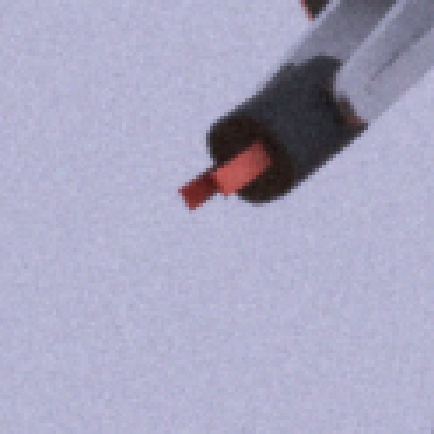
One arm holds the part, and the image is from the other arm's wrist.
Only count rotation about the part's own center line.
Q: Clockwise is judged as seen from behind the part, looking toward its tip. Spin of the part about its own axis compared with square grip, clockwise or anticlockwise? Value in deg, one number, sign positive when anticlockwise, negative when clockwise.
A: -9
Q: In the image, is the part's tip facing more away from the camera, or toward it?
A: Toward
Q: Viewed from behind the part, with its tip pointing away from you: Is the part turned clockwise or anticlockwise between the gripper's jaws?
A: Clockwise
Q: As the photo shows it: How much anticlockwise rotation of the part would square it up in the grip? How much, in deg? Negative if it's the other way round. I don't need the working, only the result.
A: -9
